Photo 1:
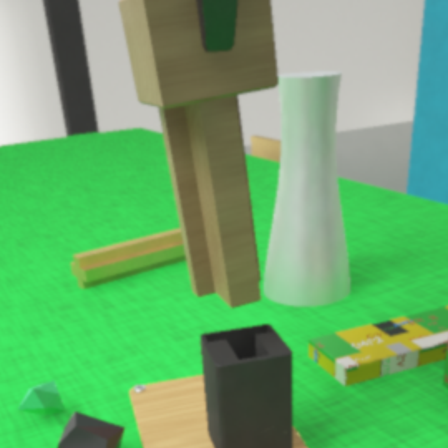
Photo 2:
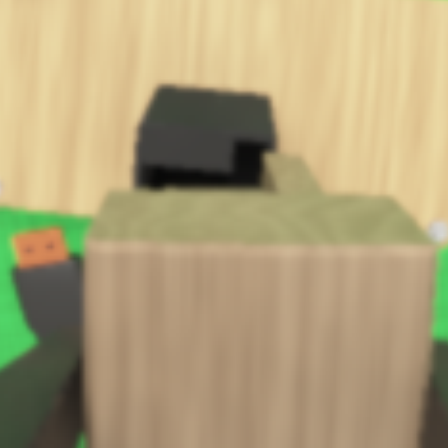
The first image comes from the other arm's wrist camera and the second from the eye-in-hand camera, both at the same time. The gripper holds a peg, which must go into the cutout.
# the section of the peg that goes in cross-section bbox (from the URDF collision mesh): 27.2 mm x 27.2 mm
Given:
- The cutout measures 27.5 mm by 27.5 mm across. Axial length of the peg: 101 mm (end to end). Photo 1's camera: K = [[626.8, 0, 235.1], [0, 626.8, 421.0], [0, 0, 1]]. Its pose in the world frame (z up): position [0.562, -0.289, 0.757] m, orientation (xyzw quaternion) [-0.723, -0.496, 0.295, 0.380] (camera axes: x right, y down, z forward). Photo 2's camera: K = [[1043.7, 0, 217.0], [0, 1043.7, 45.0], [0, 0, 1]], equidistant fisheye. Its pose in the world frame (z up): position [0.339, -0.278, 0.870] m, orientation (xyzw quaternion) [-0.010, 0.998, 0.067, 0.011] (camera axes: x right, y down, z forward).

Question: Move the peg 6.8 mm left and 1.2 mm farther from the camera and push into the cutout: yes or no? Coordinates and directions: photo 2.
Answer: No. Tilt the peg's tail end 5 degrees farther from the camera, pivoting on its tip. Turn it 4 degrees clockwise, as seen from its tail end. Then make that move, and guide it straight in.
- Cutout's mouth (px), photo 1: (244, 342)
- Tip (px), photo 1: (234, 294)
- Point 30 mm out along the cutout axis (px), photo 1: (241, 269)
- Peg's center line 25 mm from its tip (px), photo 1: (225, 230)
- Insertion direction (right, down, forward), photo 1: [0.05, 0.84, 0.54]
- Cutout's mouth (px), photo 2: (201, 196)
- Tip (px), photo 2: (231, 218)
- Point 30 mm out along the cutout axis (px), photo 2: (195, 239)
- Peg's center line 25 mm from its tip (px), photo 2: (235, 248)
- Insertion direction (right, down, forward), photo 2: [0.02, -0.13, 0.99]
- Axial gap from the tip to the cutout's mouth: 18.0 mm
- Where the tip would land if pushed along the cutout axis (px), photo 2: (232, 194)
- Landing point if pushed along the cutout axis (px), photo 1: (237, 336)
